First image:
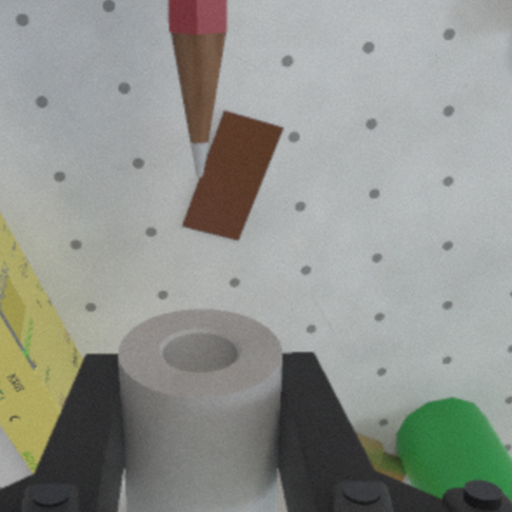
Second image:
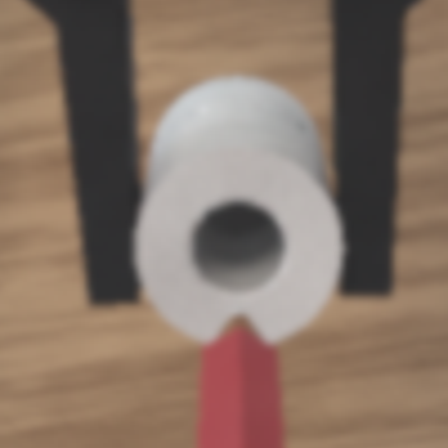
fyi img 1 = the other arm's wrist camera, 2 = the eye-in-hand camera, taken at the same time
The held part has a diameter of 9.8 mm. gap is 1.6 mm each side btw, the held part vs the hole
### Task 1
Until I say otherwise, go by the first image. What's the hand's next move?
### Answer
It's lined up and straight, so guide it straight in.
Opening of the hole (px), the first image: [200, 349]
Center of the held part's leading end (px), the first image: [199, 175]
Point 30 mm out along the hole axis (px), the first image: [198, 187]
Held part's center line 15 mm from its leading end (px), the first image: [198, 82]
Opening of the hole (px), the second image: [238, 249]
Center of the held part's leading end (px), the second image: [238, 311]
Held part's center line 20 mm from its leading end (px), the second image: [239, 360]
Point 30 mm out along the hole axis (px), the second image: [240, 306]
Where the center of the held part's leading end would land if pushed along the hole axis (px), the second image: [237, 249]
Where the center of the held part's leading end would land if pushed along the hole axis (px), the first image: [201, 349]
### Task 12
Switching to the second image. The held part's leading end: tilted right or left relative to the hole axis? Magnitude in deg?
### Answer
0°
